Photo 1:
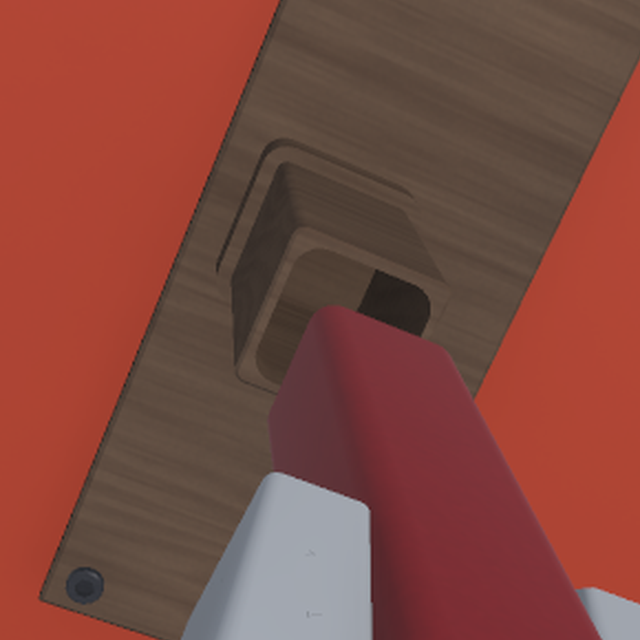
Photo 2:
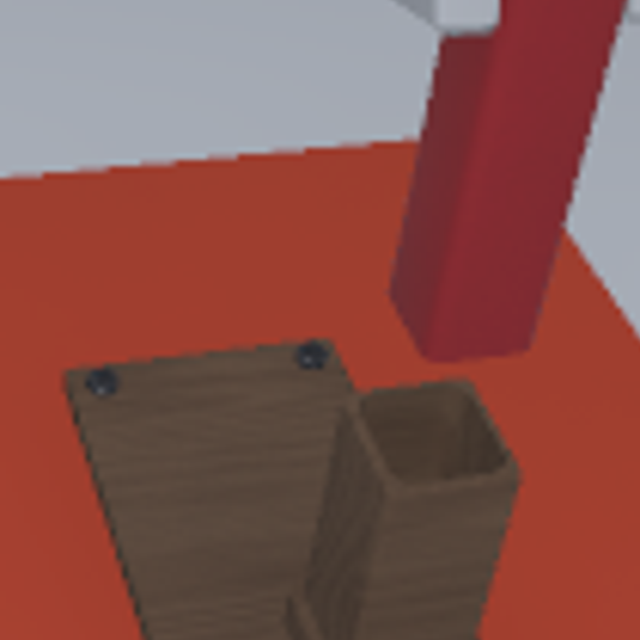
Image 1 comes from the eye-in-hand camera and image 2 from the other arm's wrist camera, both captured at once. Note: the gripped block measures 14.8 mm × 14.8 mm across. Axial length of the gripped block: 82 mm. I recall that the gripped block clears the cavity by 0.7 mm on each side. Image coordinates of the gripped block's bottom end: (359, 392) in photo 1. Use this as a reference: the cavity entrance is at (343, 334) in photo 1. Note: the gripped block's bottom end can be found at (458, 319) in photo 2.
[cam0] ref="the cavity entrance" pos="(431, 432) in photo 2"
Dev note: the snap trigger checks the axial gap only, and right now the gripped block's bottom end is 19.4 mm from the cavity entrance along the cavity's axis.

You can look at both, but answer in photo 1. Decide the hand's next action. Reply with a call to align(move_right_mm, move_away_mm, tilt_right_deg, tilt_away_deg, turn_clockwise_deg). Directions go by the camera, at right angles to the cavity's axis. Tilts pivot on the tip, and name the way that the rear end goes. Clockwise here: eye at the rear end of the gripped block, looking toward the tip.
align(0.1, 0.0, 0, 0, 0)
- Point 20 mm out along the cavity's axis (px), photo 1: (360, 395)
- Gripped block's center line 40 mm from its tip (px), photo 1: (417, 578)
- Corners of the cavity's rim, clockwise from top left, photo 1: (304, 239), (440, 295), (380, 423), (246, 372)
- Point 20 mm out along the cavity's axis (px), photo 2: (458, 316)
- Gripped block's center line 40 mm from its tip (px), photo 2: (523, 49)
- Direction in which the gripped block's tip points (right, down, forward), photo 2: [-0.08, 0.80, 0.59]
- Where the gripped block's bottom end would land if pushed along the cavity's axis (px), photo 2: (431, 432)
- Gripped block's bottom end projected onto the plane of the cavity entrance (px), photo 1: (342, 333)
